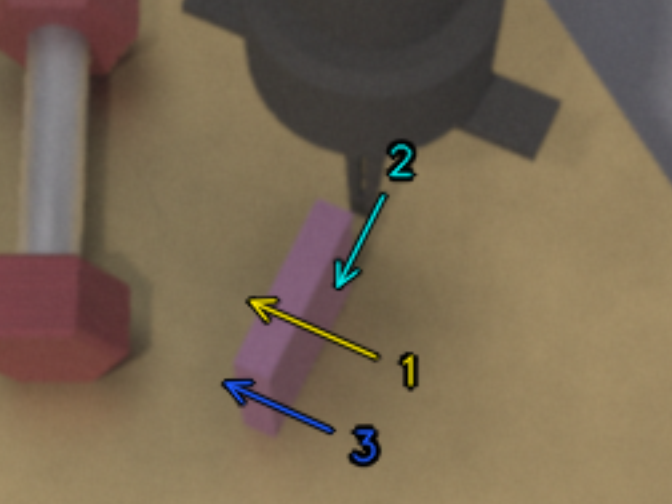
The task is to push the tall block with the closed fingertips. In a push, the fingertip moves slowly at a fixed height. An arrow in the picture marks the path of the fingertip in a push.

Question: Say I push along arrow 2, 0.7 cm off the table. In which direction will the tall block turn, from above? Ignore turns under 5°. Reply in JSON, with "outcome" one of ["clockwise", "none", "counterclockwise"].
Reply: {"outcome": "none"}
